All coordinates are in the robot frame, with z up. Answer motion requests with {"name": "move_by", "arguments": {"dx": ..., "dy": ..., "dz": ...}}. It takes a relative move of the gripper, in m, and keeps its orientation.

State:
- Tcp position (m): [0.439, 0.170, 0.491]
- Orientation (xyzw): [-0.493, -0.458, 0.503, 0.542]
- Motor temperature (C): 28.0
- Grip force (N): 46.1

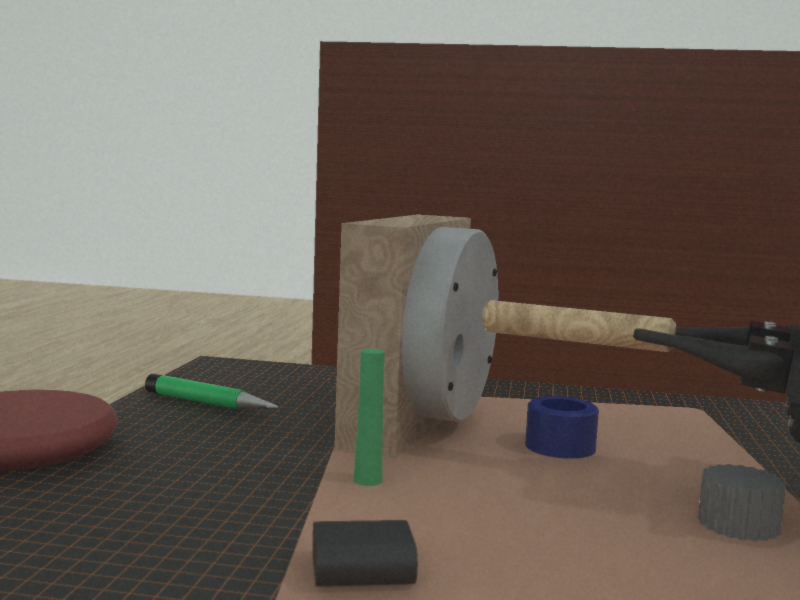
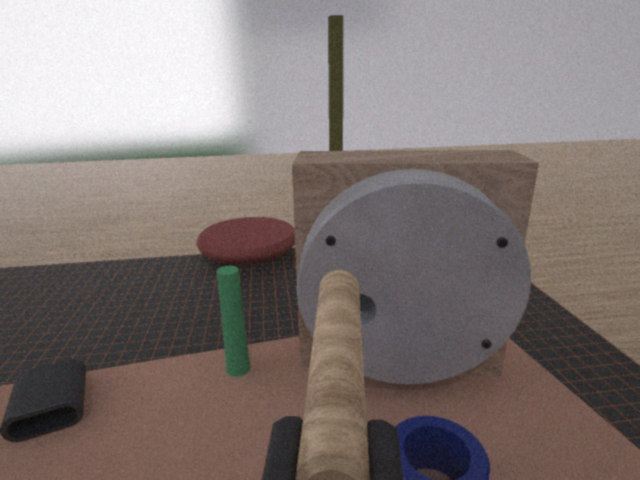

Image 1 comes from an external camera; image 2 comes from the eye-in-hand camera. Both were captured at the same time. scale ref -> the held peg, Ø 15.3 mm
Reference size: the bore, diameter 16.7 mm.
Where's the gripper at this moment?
[0.439, 0.170, 0.491]
